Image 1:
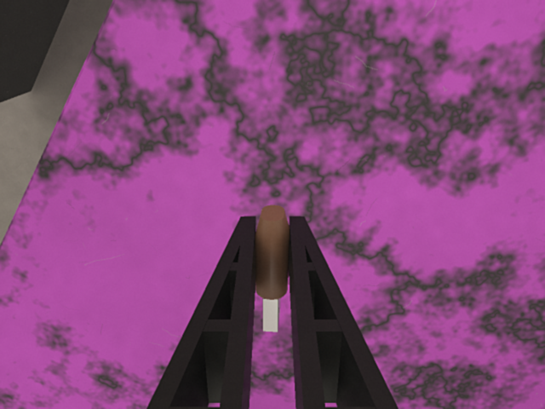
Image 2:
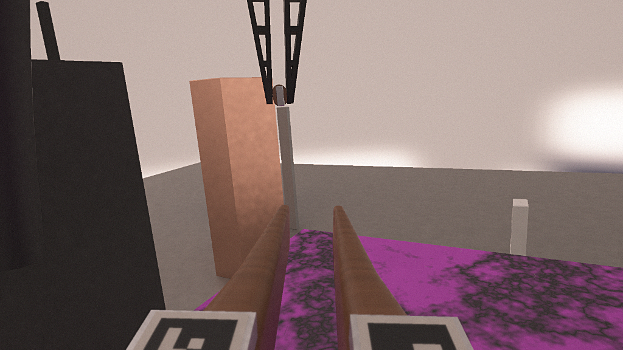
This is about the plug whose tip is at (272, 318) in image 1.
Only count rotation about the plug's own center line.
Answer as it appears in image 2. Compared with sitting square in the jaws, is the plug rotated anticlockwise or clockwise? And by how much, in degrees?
4° anticlockwise
